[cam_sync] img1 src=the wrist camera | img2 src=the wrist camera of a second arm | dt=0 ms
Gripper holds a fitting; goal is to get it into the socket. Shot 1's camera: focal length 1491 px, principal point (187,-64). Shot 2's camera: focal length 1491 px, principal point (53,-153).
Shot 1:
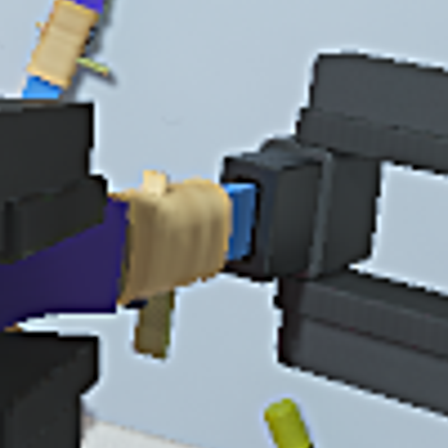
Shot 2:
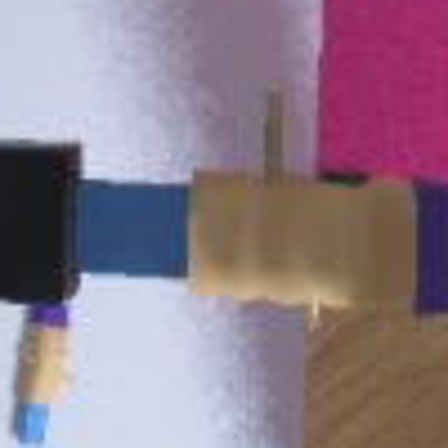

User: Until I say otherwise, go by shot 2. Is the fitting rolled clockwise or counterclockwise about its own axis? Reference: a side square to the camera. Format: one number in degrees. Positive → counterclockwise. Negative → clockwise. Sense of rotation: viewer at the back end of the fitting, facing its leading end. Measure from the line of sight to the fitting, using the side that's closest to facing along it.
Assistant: 9
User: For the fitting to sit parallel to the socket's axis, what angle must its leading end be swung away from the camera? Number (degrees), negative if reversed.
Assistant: 0
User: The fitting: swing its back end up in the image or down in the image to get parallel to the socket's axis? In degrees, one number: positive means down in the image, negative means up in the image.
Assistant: 0
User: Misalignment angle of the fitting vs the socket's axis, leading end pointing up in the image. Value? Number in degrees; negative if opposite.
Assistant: 0
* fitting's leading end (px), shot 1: (244,218)
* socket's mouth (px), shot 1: (242,219)
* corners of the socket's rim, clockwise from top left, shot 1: (235,177), (260,183), (250,262), (225,255)
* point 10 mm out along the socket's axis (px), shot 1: (206,228)
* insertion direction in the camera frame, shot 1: [0.53, 0.04, 0.85]
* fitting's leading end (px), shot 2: (77,225)
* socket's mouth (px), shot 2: (76,222)
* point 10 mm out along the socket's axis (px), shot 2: (166,226)
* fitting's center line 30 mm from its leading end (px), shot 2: (355,241)
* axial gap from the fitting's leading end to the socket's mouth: 0.2 mm
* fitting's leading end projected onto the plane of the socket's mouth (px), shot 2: (75,225)
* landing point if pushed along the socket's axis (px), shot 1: (245,218)
